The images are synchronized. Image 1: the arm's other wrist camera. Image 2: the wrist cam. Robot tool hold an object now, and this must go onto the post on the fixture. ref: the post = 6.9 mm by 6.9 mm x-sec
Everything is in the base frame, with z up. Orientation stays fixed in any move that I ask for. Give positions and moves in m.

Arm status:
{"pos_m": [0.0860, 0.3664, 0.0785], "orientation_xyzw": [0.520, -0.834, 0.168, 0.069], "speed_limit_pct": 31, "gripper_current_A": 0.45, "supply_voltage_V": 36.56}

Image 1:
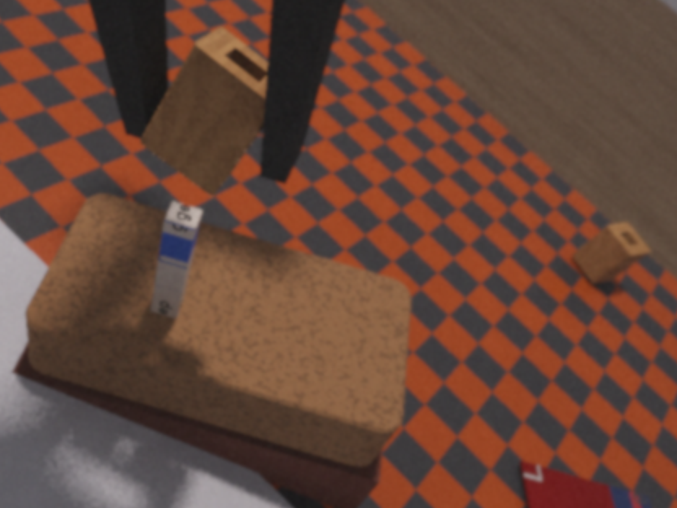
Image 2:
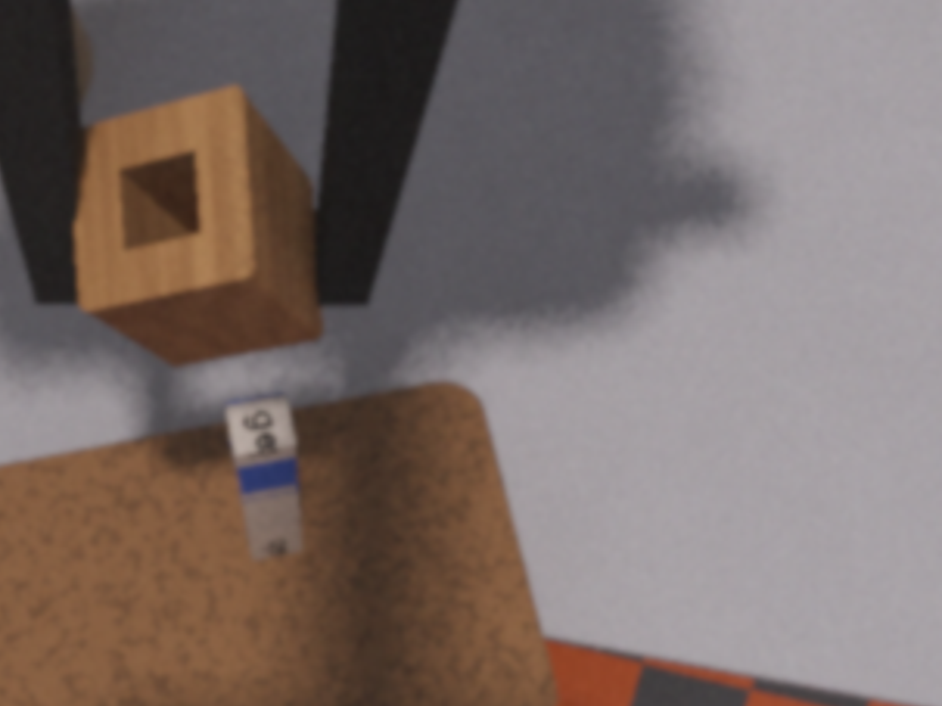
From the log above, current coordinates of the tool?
[0.0860, 0.3664, 0.0785]
